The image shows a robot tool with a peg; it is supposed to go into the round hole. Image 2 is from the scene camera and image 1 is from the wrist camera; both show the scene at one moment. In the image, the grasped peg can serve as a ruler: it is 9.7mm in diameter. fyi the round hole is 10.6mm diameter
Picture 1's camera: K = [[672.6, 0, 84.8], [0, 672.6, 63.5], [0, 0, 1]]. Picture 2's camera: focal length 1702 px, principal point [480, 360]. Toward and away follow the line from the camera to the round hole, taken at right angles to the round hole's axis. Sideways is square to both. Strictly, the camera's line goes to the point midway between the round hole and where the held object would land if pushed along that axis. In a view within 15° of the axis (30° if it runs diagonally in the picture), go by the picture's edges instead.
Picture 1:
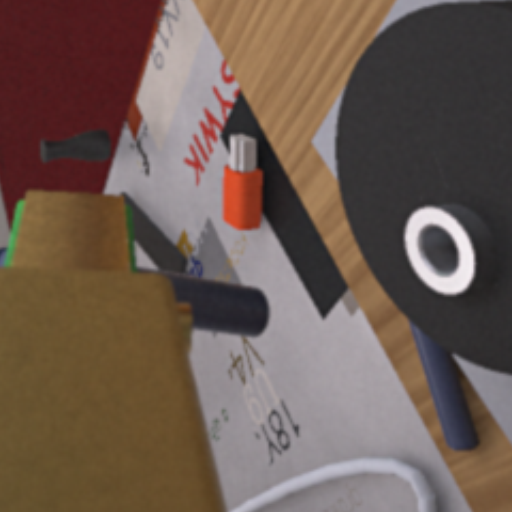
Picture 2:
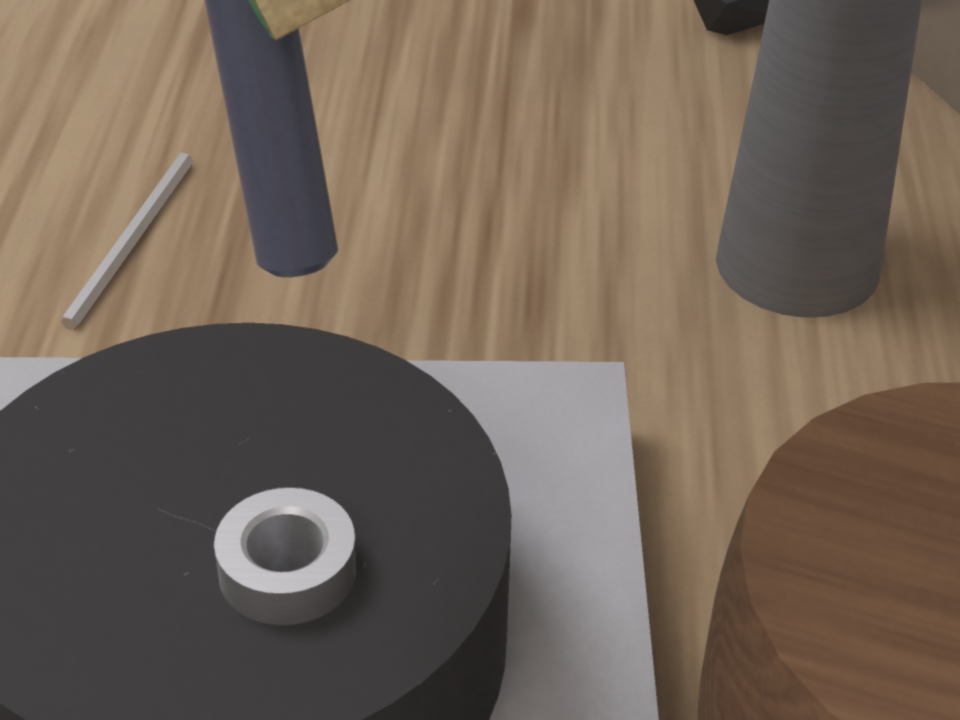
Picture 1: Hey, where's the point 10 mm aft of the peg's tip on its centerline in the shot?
[219, 306]

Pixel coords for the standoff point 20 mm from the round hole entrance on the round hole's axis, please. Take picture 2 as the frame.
[274, 436]

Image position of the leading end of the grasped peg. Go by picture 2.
[299, 266]

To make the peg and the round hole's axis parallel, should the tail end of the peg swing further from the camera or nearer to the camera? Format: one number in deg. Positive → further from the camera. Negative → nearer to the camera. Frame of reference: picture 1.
14

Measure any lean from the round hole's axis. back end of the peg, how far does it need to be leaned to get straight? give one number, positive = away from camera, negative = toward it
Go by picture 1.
+14°

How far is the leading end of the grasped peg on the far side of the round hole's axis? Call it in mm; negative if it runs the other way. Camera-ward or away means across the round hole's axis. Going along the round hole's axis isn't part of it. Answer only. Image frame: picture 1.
-1

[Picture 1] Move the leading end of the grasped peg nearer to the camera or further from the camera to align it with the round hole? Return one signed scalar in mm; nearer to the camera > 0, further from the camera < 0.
-1

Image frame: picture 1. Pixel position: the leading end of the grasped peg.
[258, 312]

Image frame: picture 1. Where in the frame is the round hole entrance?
[437, 250]

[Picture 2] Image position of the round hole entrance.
[284, 538]

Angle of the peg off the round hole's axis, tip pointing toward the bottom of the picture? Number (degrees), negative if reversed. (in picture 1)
15

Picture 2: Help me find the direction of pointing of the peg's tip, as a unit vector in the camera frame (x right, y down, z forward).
[0.13, 0.91, 0.40]

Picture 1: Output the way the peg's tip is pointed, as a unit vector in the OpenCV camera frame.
[0.87, 0.27, 0.41]

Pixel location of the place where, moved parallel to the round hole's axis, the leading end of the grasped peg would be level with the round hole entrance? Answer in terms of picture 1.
[448, 273]

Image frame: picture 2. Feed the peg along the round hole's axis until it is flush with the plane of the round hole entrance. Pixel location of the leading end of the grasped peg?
[320, 547]

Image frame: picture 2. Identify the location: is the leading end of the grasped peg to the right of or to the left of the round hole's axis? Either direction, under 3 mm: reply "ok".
Right

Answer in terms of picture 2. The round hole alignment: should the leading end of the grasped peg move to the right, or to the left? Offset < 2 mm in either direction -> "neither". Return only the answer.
Left
